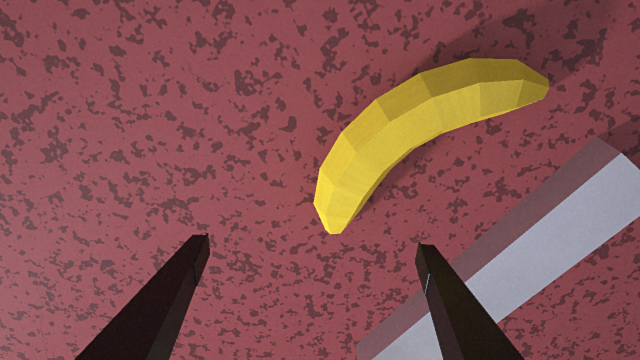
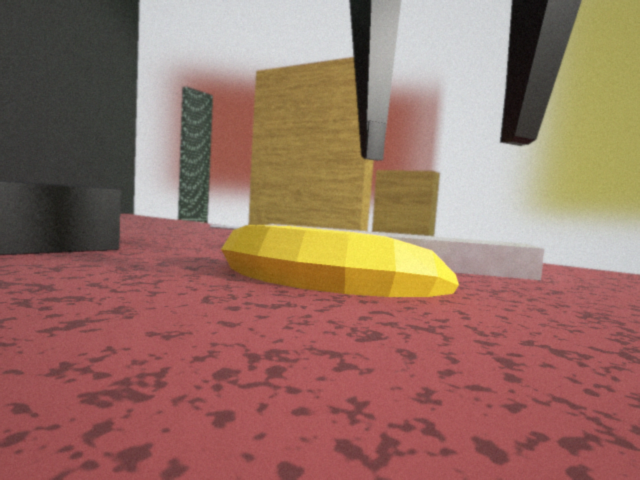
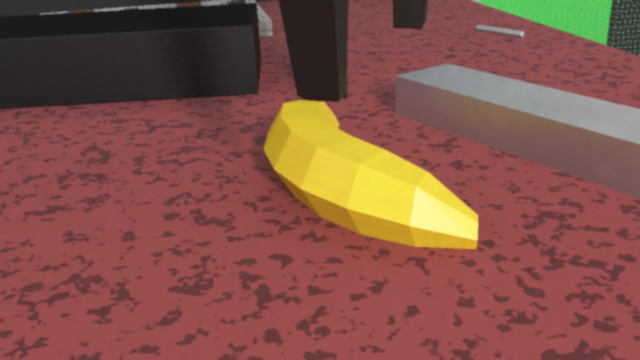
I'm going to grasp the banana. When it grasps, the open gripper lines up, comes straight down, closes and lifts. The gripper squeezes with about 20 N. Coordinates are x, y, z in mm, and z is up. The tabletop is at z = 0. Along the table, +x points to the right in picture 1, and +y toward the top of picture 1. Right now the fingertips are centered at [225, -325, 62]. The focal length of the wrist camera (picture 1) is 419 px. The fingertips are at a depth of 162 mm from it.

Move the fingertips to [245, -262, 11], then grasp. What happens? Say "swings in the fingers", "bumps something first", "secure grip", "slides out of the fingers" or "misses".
bumps something first

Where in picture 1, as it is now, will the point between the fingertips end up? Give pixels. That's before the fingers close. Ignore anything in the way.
[361, 54]

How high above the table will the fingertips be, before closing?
11 mm
